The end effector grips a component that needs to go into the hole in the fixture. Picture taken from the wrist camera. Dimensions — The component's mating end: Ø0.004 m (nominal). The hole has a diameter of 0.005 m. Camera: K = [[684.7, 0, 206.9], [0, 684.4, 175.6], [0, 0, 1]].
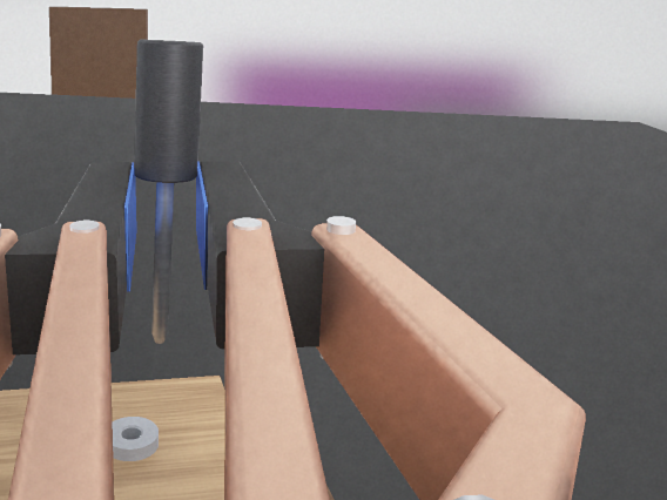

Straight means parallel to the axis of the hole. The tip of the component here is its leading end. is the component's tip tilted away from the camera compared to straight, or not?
no

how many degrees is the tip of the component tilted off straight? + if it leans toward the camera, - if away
+1.8°

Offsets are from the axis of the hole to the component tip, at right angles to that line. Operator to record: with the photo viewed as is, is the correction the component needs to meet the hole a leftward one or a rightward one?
Leftward

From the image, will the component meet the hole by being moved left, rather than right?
Yes

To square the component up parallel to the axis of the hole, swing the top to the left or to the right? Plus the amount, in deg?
Left, 1.5°

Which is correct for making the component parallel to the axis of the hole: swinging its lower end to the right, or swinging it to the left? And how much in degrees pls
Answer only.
Right, 1.5°

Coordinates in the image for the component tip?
(159, 341)

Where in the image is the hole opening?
(131, 432)

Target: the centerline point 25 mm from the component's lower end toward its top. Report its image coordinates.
(163, 241)

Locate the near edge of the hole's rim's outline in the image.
(131, 438)

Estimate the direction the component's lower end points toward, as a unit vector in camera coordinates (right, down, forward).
[-0.05, 0.98, 0.21]

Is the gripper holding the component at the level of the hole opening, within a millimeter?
No

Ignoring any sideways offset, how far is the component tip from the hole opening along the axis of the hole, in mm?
24.1 mm

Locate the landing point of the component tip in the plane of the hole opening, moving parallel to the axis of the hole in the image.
(158, 430)

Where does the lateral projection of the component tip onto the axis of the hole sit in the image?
(131, 343)
